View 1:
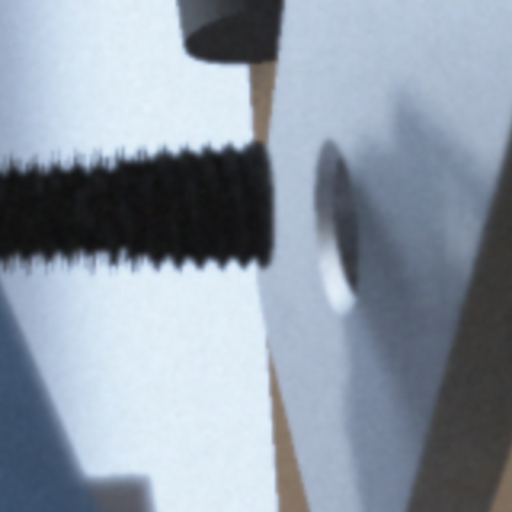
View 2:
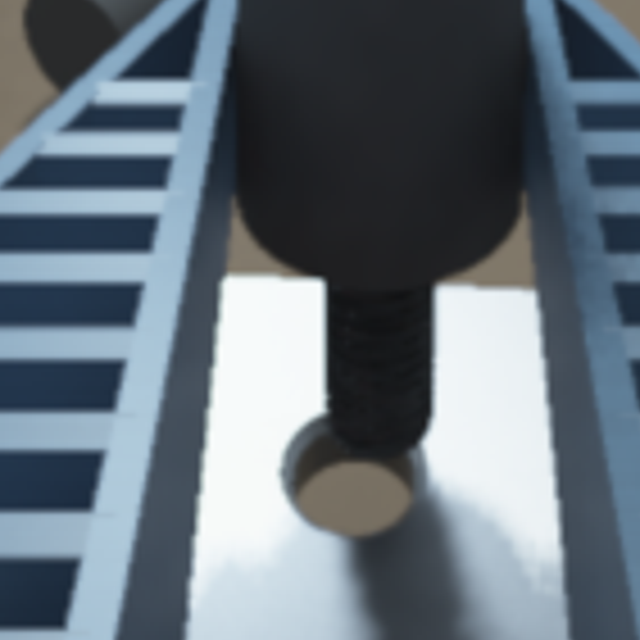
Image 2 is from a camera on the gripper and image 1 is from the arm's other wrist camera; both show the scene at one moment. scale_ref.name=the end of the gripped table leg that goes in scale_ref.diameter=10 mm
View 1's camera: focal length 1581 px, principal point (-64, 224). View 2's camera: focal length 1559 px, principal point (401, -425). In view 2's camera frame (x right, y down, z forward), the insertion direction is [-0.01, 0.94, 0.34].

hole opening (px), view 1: (335, 227)
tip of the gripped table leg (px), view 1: (266, 204)
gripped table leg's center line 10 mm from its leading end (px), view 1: (130, 209)
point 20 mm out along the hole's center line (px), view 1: (67, 248)
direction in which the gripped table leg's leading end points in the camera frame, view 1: [1.00, -0.04, -0.06]
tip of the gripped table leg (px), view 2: (379, 416)
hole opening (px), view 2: (353, 467)
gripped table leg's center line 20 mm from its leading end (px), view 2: (380, 222)
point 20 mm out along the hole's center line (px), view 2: (352, 289)
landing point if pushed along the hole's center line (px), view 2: (379, 461)
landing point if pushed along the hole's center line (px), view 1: (336, 198)
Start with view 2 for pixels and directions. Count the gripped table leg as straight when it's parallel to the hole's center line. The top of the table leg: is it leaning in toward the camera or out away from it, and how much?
Out away from the camera, 3.5 degrees
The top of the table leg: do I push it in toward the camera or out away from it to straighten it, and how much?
In toward the camera, 3.5 degrees
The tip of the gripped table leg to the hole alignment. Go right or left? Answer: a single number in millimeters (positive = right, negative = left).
-2
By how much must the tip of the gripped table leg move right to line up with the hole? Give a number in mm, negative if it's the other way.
-2
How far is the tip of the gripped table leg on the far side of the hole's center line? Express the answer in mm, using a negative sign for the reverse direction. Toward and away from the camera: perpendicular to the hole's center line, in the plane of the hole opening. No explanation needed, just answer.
1
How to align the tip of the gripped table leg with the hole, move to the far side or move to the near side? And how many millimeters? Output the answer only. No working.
near side, 1 mm
